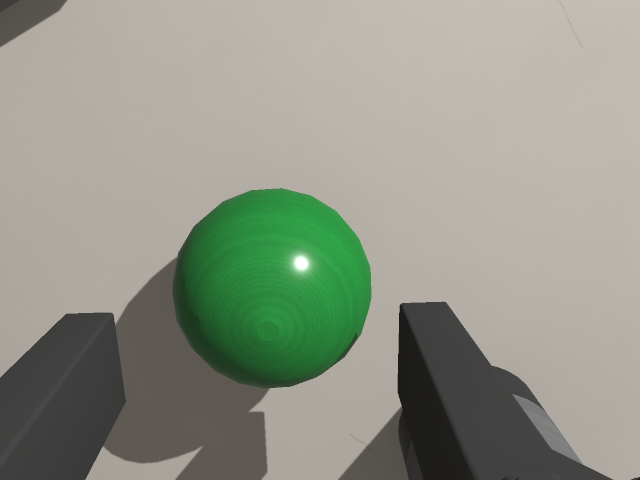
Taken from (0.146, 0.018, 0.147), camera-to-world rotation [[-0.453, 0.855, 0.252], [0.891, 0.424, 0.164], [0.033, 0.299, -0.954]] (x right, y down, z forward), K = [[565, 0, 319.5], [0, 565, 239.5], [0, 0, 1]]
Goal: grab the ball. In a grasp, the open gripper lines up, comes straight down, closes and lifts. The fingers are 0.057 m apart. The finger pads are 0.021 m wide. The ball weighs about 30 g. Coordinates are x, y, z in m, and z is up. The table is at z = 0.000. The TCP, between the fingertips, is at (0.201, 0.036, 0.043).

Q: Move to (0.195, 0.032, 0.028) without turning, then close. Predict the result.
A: It's held firmly, and lifts cleanly.

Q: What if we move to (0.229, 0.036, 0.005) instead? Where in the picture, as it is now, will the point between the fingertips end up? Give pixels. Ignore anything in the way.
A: (226, 368)

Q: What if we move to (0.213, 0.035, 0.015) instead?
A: (243, 337)
